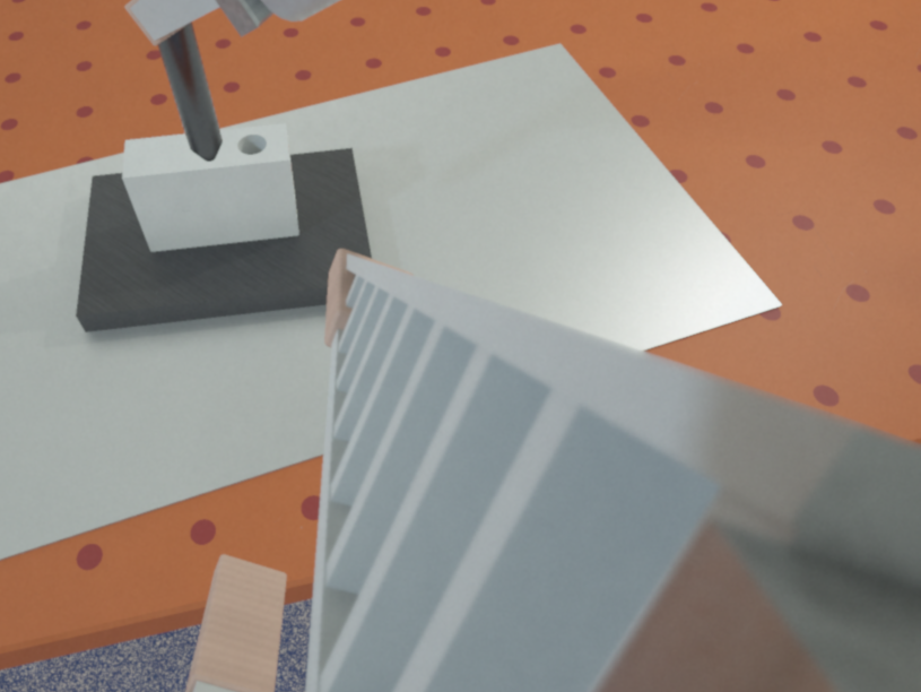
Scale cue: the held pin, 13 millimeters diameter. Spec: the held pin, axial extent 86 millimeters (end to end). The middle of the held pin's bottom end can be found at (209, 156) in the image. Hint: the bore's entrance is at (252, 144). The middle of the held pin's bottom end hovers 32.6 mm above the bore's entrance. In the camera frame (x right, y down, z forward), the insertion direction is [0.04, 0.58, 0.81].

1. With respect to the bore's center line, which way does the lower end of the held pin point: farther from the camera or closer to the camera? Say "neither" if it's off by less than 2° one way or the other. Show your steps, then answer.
If it were straight, the held pin would be seen about 47° from end-on
It's seen about 46° from end-on
Its back end leans 47 - 46 = 1° closer to the camera, so its lower end points farther from the camera
Answer: neither
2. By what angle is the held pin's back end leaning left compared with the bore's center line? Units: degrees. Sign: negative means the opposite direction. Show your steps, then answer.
Lower end at (209, 156)
50 mm back along its center line: (179, 51)
If it were straight, that would be at (183, 48)
The difference has a component of 3.9 px left
At about 2.99 px/mm, that's 3.9 / 2.99 = 1.3 mm
Its back end leans asin(1.3 / 50) = 1° that way, so its lower end points right
Answer: 1
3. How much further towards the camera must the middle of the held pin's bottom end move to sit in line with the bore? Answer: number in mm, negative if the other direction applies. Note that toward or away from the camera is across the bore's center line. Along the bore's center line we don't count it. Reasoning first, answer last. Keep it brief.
Lower end at (209, 156), bore at (252, 144)
Gap along the axis ≈ 32.6 mm
Pushed straight in, it lands at (223, 212)
Its miss has a component of 61.6 px closer to the camera
Scale that way ≈ 1.6 px/mm
Offset = 61.6 / 1.6 = 38.5 mm
Answer: -38.5
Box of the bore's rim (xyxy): [237, 134, 266, 154]
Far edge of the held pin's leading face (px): (209, 152)
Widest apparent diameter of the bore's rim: 29 px
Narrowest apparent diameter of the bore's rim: 20 px
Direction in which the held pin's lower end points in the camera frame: [0.06, 0.56, 0.83]
